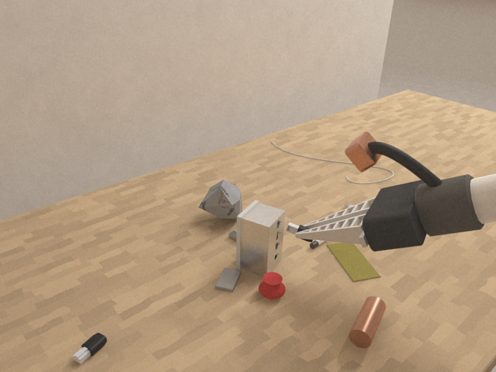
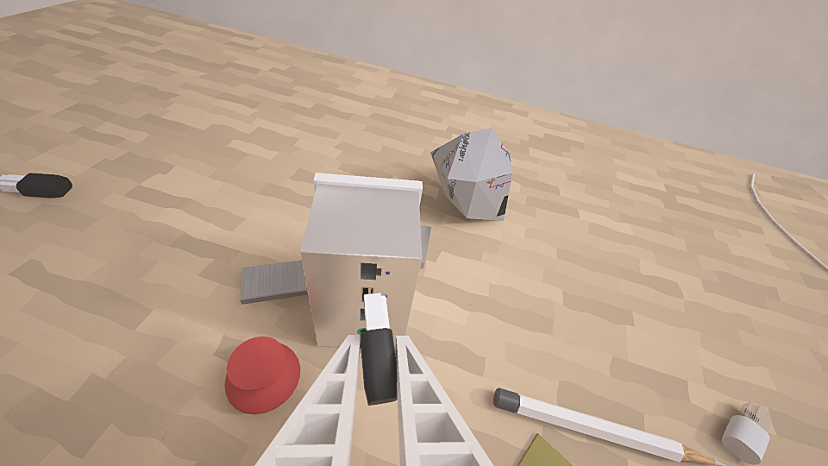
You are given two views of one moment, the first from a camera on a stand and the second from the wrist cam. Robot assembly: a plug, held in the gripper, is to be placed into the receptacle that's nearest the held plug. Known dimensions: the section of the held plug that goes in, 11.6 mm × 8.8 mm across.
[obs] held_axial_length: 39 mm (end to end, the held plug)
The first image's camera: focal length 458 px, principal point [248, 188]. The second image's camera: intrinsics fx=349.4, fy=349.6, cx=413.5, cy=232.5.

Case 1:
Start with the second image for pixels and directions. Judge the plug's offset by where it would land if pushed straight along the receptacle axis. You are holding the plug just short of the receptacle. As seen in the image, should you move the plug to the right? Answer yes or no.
No

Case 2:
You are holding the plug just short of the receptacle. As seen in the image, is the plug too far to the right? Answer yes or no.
Yes

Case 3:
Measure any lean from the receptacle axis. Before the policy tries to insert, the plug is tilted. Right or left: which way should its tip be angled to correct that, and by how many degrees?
Right, 9 degrees

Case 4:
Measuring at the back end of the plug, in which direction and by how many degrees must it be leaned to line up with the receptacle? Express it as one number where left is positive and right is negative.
+9°

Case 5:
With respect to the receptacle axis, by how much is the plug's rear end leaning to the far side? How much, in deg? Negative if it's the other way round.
12

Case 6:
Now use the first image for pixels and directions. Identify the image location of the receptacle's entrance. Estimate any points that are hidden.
[278, 224]

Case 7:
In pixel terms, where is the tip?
[287, 226]

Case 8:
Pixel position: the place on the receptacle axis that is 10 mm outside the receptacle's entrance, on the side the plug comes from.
[284, 226]

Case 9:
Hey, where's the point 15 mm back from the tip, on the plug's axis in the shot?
[297, 230]

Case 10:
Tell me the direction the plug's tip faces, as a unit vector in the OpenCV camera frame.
[-0.92, -0.36, 0.18]

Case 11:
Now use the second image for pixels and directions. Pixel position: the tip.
[371, 298]

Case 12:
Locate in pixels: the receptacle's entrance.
[368, 271]

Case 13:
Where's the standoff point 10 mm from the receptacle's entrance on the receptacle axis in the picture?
[366, 290]

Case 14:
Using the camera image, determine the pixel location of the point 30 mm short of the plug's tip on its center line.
[380, 374]

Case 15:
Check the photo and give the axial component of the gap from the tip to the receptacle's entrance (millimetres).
14 mm

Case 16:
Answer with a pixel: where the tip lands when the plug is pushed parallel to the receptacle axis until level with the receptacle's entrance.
[373, 271]

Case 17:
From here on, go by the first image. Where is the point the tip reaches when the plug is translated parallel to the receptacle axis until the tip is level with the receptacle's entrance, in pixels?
[278, 223]

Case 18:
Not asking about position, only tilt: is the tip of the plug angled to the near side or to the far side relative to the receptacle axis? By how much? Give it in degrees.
Near side, 14 degrees

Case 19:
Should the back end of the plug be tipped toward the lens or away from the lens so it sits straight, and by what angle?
Toward the lens, 14°
